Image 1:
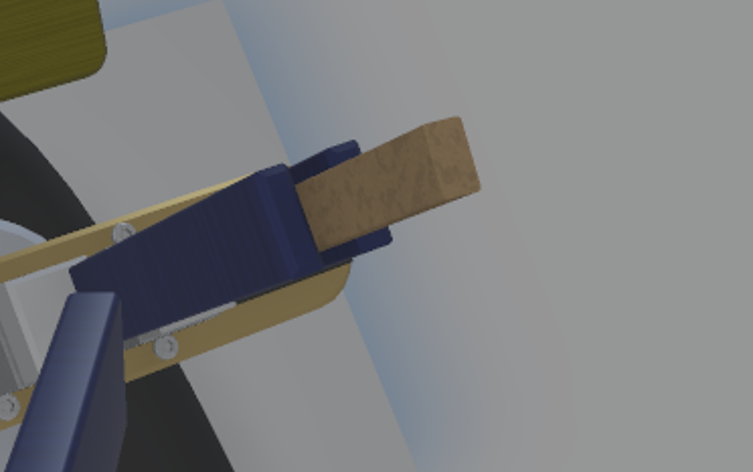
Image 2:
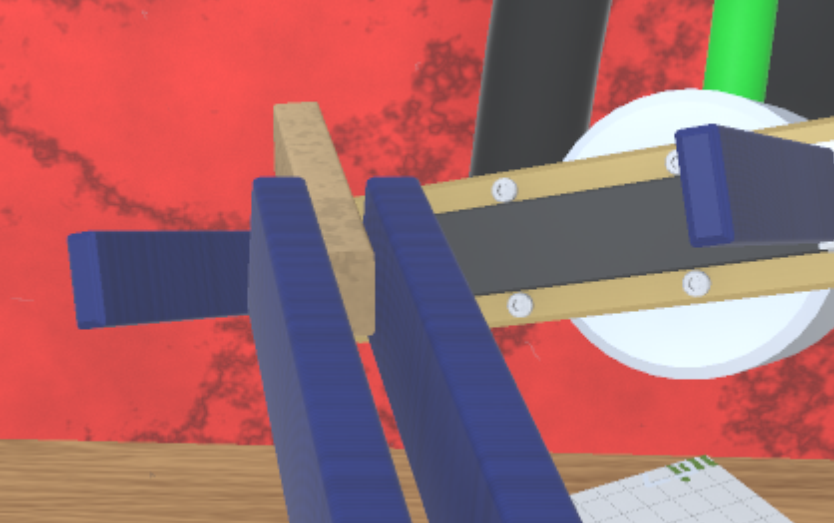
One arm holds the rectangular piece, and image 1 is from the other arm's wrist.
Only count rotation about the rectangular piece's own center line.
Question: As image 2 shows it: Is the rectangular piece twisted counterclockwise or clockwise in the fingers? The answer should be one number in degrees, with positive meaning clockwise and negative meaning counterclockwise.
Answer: -4
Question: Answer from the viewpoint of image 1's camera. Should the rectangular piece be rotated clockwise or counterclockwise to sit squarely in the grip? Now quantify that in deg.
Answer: counterclockwise, 4°
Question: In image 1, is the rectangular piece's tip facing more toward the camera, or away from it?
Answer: toward
